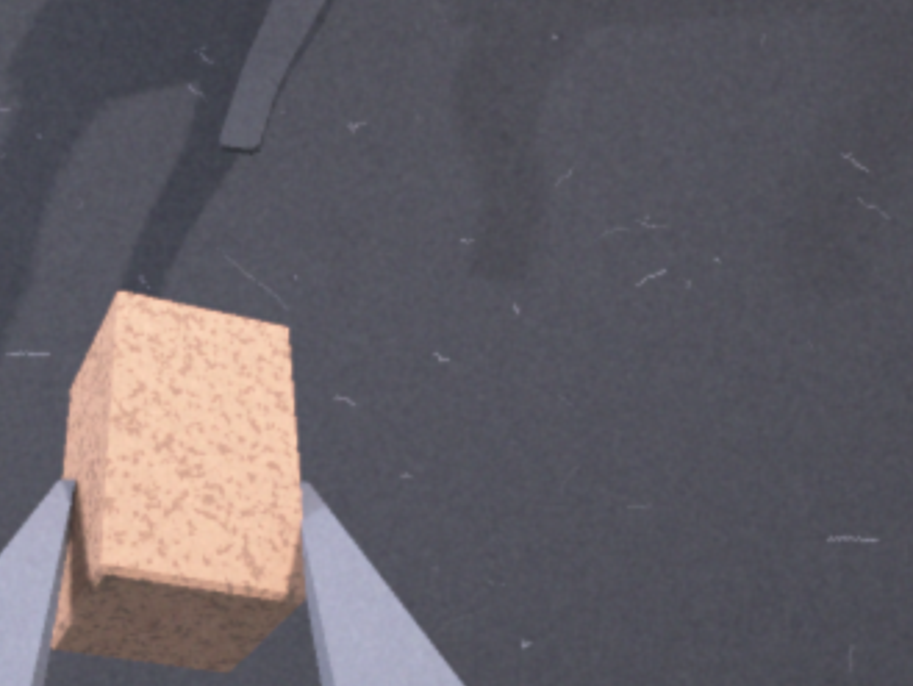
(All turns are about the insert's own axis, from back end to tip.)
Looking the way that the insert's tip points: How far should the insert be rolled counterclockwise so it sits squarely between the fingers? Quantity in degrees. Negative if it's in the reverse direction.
18

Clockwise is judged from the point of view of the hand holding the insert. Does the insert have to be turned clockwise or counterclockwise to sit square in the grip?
Counterclockwise
